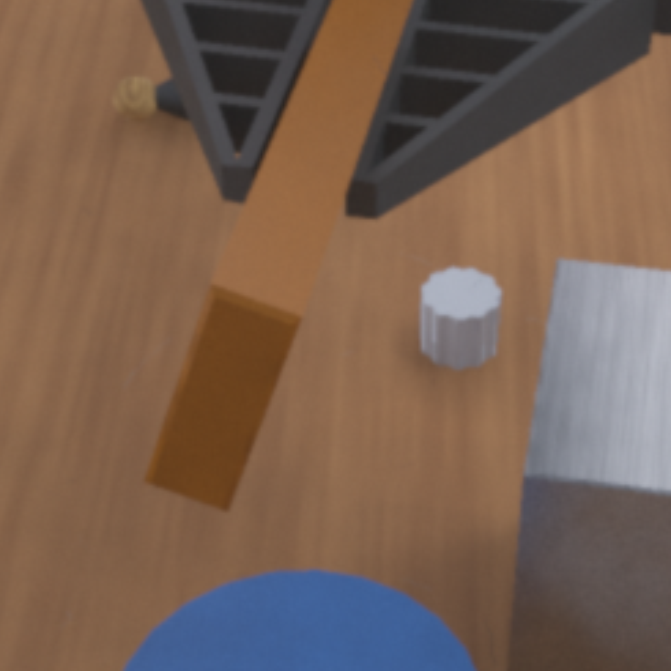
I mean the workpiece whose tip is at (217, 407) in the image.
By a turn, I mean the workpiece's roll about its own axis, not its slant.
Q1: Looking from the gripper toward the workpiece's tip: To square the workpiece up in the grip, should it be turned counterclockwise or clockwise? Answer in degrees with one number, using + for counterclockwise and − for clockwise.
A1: -17
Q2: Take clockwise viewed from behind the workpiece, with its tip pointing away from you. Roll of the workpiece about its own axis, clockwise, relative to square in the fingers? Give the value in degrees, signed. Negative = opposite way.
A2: -17
